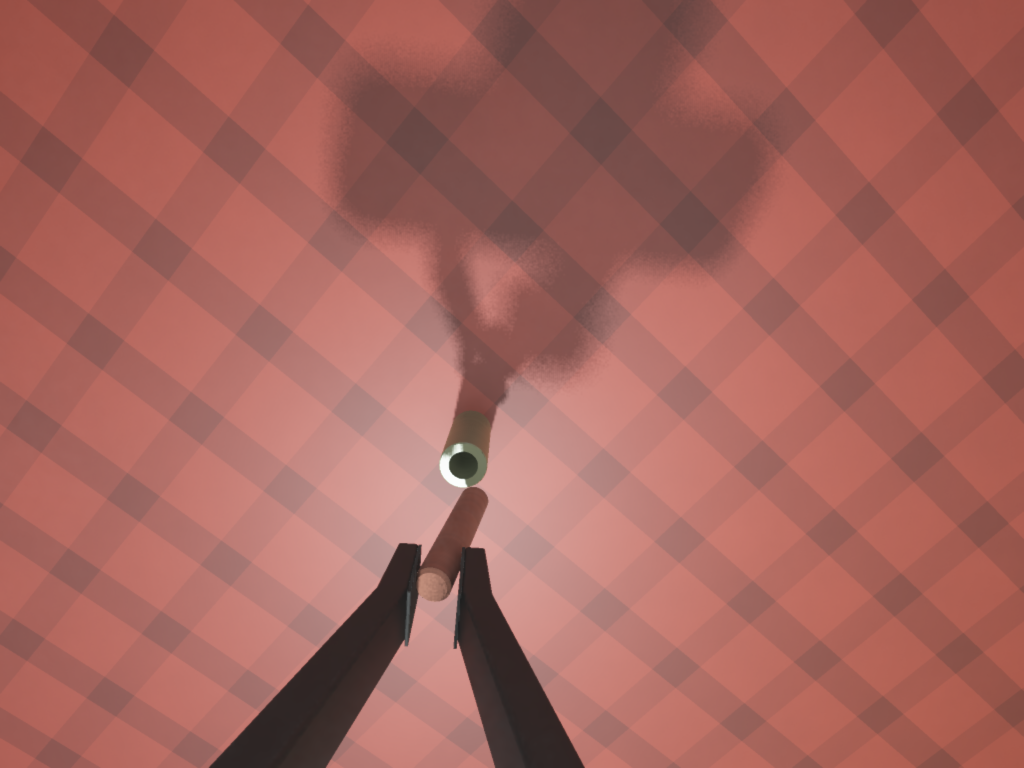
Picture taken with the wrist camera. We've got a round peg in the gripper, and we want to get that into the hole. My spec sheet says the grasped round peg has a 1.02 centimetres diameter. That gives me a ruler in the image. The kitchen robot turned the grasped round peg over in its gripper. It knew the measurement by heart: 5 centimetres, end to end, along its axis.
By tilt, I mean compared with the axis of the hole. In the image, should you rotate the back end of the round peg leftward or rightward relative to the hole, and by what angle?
Rightward, 9°
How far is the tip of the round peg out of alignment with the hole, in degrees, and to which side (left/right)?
9 degrees, right
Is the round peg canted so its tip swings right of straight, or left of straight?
Right
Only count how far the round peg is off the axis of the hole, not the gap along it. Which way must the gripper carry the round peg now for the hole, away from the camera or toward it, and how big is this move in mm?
Toward the camera, 9 mm.
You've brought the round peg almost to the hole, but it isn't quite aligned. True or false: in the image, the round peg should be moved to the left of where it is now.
True
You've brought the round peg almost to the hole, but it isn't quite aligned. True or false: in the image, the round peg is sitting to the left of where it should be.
False
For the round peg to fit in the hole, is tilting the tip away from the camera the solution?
Yes
